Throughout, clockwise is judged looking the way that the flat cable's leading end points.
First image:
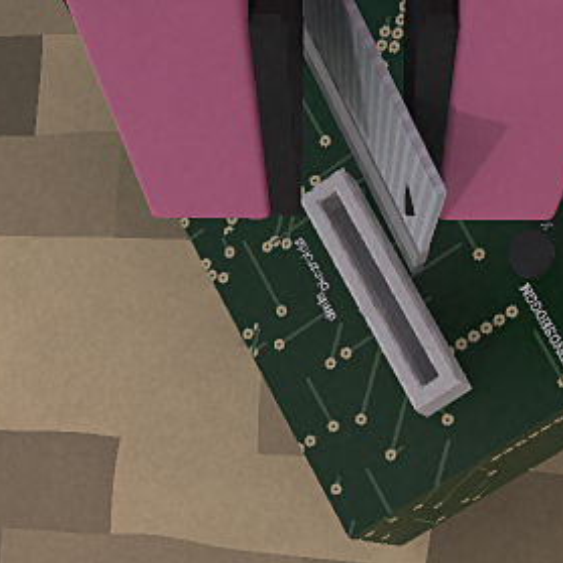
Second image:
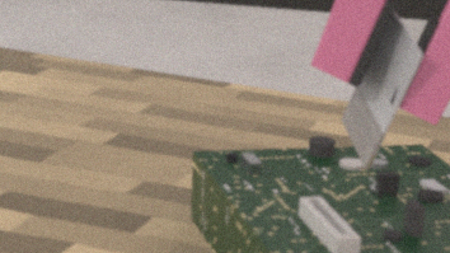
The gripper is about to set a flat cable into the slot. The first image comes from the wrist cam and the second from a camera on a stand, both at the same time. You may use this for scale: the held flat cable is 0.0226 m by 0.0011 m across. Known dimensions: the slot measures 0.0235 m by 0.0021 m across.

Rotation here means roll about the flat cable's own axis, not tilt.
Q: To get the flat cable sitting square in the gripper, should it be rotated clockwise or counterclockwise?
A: Clockwise
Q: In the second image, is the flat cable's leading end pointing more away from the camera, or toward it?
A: Away
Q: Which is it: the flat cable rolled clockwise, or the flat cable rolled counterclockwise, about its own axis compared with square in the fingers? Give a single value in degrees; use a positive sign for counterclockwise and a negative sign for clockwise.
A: 27
